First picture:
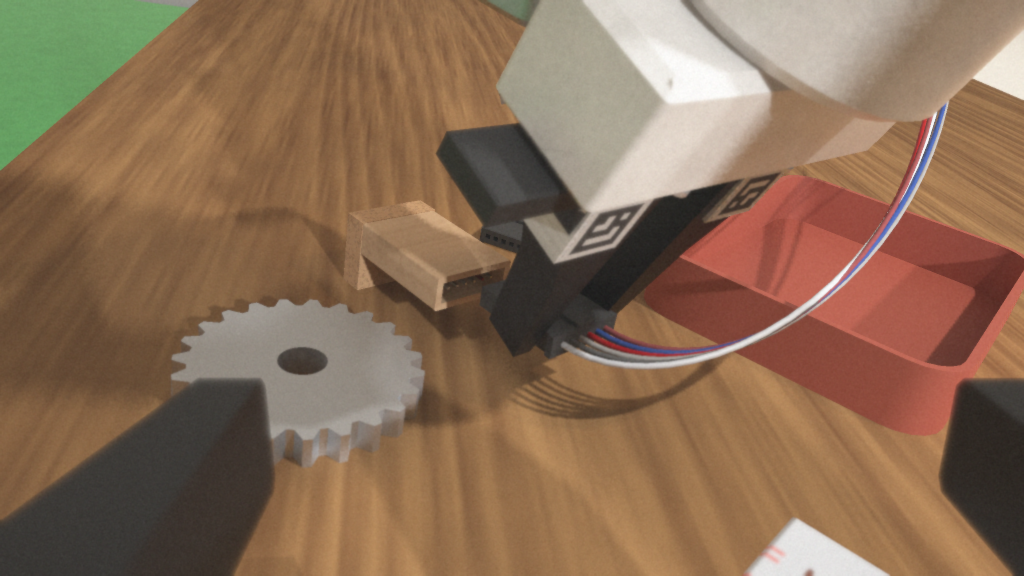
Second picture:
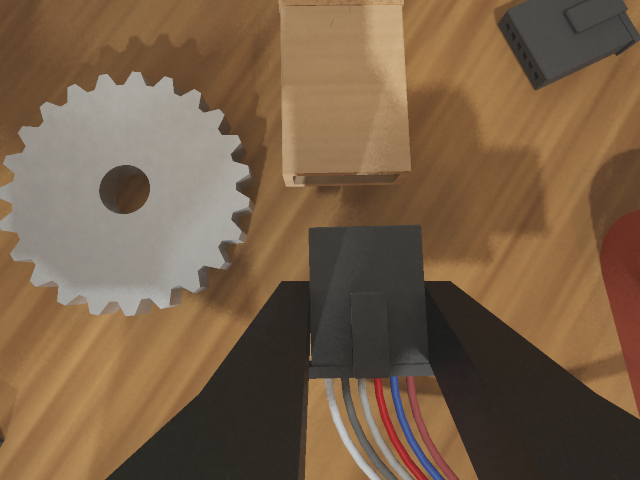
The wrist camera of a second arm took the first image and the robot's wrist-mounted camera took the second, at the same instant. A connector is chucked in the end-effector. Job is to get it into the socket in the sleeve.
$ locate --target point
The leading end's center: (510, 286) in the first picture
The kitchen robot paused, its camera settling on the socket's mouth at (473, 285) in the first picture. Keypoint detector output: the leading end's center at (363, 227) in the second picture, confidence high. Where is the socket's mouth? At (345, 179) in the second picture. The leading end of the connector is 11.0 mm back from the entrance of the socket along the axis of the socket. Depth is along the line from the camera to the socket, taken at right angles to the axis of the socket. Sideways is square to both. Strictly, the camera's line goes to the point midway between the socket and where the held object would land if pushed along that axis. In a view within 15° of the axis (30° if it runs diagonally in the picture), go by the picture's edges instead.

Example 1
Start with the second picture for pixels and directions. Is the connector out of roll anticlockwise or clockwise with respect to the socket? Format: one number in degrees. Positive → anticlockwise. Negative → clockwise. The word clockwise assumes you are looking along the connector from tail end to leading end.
+1
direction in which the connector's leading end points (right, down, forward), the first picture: [-0.66, -0.45, 0.60]
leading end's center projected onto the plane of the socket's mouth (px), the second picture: (360, 172)
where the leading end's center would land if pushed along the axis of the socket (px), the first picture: (483, 268)
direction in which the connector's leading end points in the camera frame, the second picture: [-0.03, -0.99, 0.11]
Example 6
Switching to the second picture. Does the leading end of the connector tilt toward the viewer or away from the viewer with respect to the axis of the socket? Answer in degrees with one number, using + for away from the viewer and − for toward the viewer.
0
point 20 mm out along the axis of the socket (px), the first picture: (522, 319)
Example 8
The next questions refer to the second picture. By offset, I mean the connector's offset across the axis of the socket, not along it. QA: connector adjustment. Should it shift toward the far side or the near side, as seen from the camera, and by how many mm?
Far side, 4.3 mm
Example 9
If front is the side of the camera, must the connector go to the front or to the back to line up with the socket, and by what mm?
To the back, 4.3 mm.
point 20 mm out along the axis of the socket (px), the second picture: (348, 275)
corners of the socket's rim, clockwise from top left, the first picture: (443, 283), (505, 267), (501, 286), (440, 303)
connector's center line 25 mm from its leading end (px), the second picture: (368, 361)
